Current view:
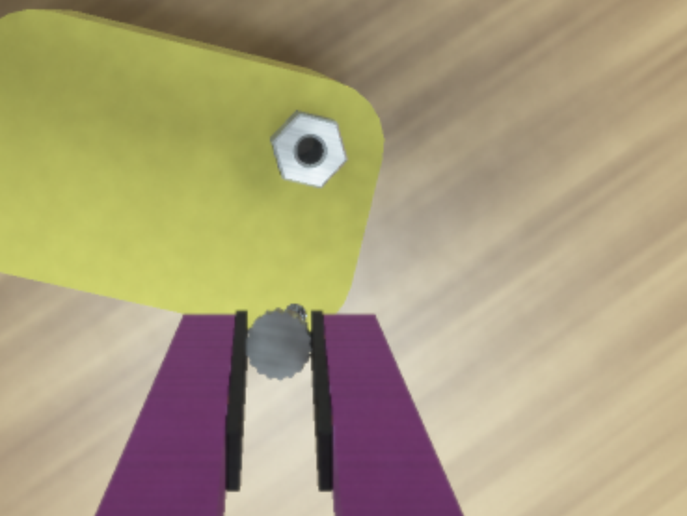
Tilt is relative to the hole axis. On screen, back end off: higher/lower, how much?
Higher, 7°
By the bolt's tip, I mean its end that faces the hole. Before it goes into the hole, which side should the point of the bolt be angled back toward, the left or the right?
It should be angled back toward the left.
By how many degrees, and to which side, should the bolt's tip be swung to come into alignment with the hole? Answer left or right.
10 degrees, left
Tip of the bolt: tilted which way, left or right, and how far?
10° to the right
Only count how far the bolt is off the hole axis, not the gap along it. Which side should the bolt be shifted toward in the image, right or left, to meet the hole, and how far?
Right, 5 mm
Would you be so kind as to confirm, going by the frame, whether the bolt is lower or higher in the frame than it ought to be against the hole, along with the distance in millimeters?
Lower, 18 mm
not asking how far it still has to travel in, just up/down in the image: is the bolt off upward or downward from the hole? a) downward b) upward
a
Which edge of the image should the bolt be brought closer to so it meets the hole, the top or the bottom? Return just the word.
top
